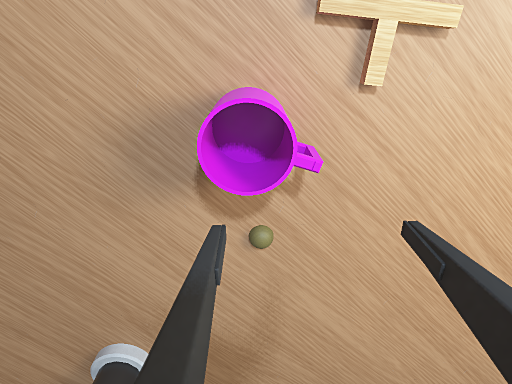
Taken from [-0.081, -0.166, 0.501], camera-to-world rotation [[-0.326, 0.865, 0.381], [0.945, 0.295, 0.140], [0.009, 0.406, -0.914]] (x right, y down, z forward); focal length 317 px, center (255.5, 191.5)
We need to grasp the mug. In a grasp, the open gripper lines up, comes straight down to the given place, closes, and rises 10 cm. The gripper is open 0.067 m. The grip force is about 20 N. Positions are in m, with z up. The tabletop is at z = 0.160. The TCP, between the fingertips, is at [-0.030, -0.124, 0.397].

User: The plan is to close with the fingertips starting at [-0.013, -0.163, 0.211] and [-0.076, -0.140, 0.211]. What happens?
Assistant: It's held firmly, and lifts cleanly.
